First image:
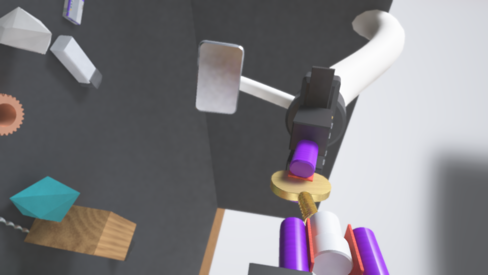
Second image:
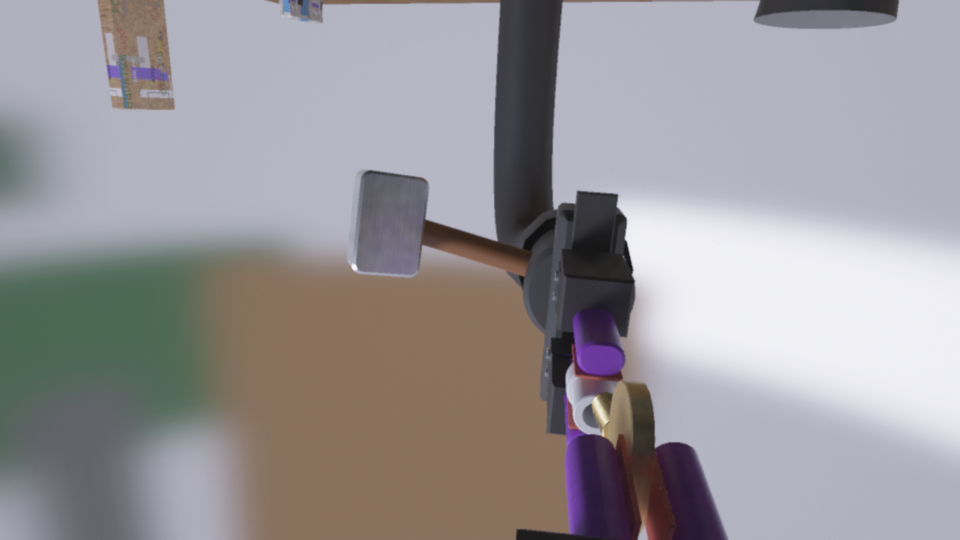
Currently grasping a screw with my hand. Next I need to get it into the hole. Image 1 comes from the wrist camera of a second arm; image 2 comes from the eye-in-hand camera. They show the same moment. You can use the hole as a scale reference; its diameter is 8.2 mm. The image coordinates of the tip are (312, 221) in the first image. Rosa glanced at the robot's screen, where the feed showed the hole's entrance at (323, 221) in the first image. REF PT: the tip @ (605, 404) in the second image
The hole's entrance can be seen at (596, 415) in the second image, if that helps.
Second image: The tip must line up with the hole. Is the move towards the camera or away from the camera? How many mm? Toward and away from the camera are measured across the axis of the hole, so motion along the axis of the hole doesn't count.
away, 3.9 mm

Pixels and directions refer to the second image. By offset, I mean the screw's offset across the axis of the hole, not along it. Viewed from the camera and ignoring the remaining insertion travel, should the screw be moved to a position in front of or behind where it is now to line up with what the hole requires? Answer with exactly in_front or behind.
behind

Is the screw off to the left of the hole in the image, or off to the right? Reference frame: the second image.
It's off to the right.

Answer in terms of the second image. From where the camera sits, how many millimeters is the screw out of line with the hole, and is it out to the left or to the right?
2.9 mm, to the right

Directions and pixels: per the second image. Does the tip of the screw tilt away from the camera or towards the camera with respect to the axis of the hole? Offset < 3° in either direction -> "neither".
away

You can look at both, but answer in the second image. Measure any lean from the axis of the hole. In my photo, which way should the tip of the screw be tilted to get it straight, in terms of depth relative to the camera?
Toward the camera
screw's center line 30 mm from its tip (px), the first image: (300, 185)
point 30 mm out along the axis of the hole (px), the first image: (317, 183)
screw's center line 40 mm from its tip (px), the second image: (637, 477)
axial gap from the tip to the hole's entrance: 1.3 mm
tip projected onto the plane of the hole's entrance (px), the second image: (604, 402)
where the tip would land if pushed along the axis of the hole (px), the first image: (312, 223)

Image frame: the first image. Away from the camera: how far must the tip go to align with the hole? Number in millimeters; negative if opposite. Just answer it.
-0.4
